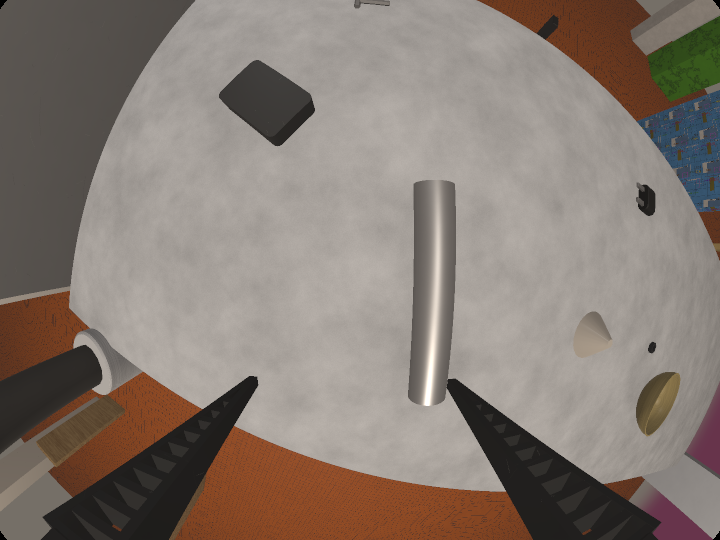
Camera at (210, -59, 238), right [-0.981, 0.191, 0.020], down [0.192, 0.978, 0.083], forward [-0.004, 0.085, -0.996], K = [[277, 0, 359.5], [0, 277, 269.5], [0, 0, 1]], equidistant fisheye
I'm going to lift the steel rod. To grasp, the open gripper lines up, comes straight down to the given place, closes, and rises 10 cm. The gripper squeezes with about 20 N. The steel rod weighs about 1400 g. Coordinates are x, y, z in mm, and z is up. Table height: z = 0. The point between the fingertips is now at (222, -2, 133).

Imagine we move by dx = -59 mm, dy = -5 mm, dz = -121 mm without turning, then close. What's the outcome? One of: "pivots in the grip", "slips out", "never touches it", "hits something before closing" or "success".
success

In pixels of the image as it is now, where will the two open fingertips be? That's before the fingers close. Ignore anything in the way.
(371, 297) and (465, 297)
